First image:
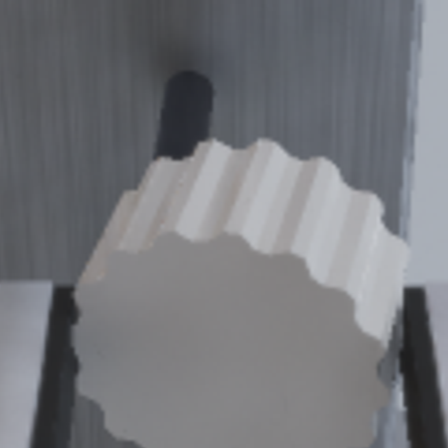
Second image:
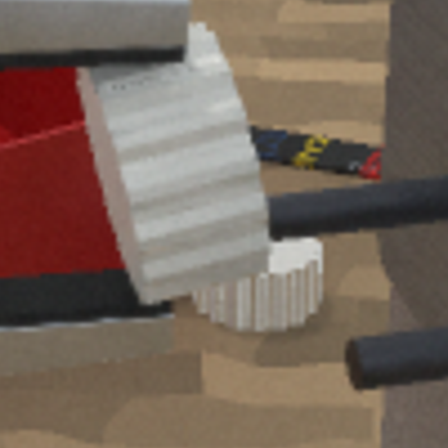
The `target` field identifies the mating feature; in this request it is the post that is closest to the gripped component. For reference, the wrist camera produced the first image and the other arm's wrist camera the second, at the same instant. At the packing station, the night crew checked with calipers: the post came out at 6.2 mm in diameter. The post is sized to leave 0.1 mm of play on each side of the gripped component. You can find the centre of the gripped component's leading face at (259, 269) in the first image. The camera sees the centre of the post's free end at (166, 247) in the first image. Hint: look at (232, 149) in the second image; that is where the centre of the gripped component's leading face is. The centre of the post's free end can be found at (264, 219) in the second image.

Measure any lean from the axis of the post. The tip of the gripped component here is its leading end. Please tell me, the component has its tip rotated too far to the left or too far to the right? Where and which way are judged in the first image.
Too far to the right.
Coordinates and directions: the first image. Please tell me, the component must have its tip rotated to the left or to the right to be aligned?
To the left.
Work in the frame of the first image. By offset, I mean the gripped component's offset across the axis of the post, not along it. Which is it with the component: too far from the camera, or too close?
Too close to the camera, 2 mm.
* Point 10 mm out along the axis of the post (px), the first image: (158, 305)
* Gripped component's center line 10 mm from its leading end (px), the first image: (238, 327)
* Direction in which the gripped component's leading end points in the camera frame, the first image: [0.22, -0.54, 0.81]
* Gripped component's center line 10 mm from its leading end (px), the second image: (158, 169)
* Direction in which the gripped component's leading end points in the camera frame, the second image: [0.96, -0.26, 0.10]
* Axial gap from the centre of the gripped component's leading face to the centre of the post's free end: 4 mm
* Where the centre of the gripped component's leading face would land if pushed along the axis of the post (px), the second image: (264, 145)
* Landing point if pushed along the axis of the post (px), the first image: (261, 245)
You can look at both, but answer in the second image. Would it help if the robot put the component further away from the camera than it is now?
Yes
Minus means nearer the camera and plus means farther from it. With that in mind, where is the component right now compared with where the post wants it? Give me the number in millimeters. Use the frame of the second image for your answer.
-4 mm
